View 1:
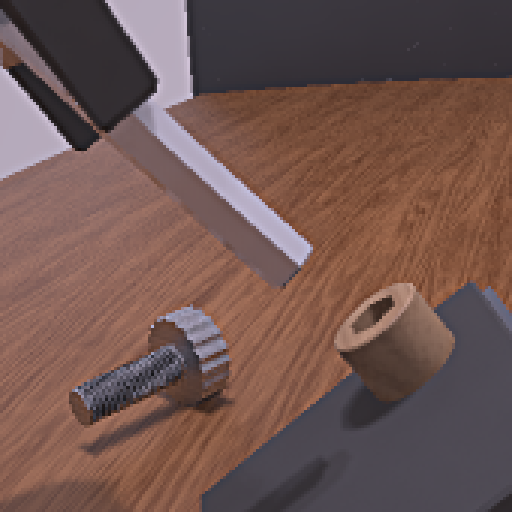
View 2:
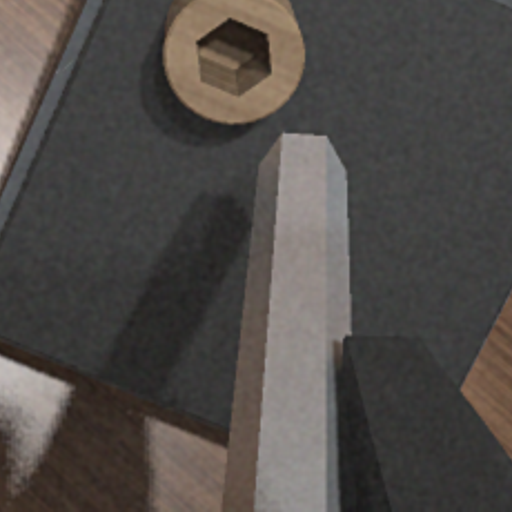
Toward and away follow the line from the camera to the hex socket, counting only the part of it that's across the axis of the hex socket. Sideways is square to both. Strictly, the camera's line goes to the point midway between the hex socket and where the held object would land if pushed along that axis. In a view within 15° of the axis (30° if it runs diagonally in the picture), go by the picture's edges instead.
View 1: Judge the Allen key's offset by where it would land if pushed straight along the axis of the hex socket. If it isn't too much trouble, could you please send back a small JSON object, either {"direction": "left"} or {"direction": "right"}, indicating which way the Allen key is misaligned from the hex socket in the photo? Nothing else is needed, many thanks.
{"direction": "left"}
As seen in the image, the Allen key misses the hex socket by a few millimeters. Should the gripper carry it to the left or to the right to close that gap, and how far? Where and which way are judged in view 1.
To the right, 5 mm
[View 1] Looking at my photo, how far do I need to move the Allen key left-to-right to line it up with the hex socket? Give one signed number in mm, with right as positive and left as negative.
+5 mm
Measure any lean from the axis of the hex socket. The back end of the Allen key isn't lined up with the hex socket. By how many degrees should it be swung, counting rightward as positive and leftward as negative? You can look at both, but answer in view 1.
+9°
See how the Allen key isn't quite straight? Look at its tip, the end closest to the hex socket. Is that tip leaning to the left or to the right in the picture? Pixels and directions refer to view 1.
Right
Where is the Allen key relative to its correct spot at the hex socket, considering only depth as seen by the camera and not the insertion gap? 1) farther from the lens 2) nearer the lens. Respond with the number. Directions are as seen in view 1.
2
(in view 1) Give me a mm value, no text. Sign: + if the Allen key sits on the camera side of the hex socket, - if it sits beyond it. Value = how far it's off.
9
